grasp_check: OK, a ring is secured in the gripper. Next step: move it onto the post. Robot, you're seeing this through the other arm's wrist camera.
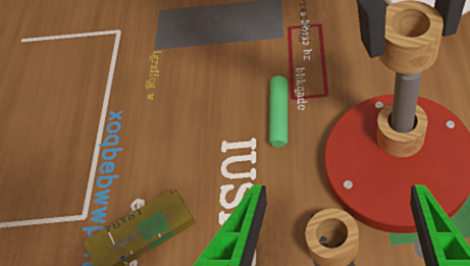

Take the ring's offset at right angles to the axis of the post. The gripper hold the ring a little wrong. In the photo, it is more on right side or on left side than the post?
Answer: Left side
